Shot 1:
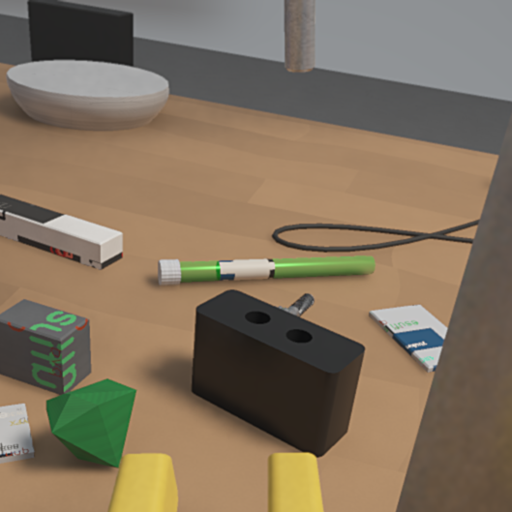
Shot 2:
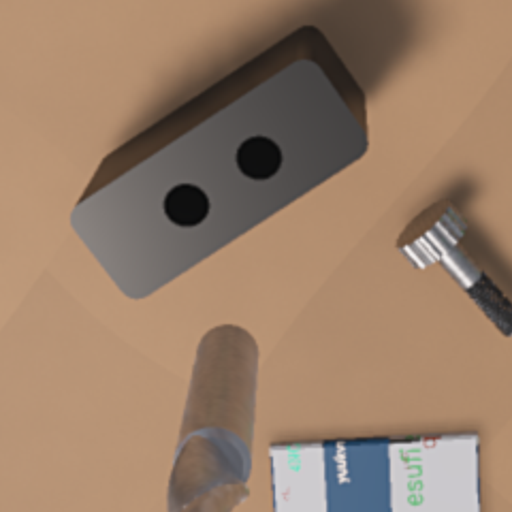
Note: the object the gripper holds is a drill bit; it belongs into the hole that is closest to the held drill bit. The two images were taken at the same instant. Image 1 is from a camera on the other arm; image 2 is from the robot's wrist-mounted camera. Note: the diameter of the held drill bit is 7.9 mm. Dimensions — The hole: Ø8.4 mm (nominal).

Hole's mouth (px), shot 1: [257, 317]
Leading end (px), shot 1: [299, 69]
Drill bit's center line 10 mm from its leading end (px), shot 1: [299, 28]
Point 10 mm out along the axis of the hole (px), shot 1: [260, 289]
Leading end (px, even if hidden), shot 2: [227, 352]
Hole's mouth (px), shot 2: [259, 158]
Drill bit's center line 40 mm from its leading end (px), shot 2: [211, 470]
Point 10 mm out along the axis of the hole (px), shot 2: [255, 174]
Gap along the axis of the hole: 75.2 mm
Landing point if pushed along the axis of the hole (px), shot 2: [260, 179]
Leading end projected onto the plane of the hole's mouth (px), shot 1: [269, 316]
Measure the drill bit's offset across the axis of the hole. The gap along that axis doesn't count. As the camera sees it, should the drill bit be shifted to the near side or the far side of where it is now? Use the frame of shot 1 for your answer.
the near side
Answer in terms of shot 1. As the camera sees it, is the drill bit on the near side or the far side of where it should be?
the far side
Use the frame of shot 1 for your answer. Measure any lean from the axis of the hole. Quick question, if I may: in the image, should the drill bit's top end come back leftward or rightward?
It should come back 7° rightward.
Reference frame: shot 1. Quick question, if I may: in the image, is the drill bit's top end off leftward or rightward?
It is off 7° leftward.
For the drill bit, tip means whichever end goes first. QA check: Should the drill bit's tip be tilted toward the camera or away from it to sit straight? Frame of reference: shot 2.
The tip should be tilted 7° toward the camera.
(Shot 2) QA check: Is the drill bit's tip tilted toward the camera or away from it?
The tip is tilted 7° away from the camera.
